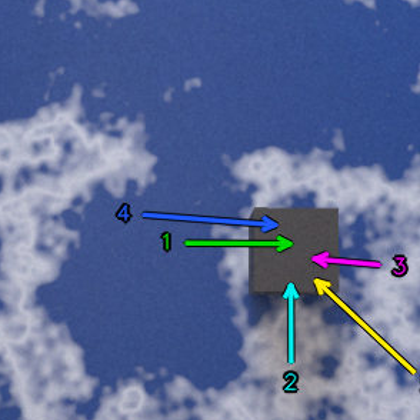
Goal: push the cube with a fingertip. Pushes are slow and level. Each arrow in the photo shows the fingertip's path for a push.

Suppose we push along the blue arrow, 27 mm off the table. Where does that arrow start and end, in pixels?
From (144, 214) to (275, 224)

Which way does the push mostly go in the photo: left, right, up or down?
right

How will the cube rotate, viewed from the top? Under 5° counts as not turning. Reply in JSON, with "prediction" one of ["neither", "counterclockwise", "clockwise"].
{"prediction": "clockwise"}
